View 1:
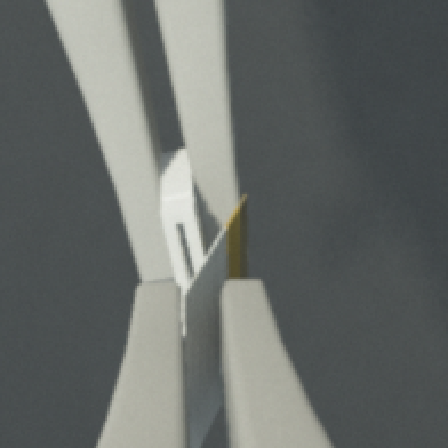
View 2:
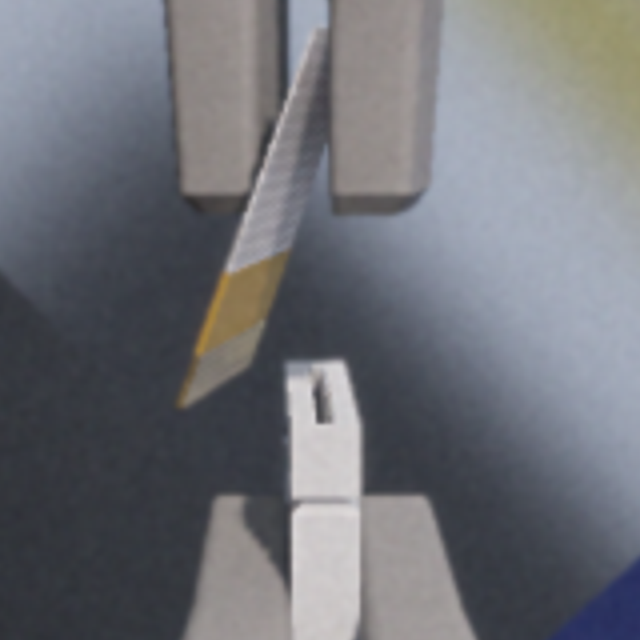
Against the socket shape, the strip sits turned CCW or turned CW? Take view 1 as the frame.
CW

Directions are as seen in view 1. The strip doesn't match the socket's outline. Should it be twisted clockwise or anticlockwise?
anticlockwise

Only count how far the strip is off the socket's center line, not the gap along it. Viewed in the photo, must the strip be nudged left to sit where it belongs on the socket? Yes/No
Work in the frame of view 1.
Yes

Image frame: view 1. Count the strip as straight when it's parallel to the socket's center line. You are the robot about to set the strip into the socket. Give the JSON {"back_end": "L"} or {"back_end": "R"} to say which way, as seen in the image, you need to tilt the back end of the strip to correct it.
{"back_end": "R"}

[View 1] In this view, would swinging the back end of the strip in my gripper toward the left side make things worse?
Yes

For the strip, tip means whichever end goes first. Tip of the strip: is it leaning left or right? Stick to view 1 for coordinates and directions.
Right.

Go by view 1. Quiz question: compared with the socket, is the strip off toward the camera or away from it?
Toward it

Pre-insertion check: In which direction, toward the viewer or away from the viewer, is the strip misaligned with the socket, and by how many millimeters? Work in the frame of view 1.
Toward the viewer, 4.6 mm
